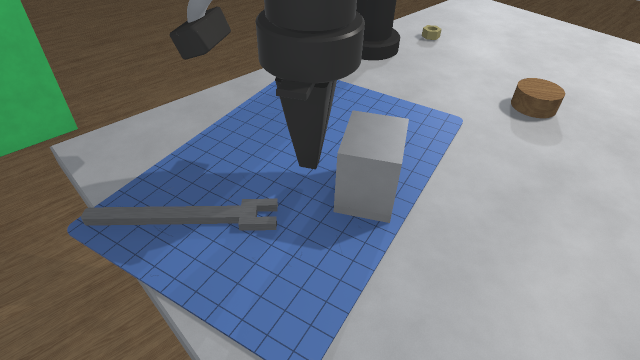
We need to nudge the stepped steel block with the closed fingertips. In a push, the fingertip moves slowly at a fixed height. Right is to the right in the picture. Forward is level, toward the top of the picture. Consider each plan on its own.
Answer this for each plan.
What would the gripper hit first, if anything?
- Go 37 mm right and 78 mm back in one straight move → The stepped steel block
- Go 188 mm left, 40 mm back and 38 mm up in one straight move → Nothing
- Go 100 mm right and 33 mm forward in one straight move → The stepped steel block
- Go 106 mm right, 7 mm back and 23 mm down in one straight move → The stepped steel block
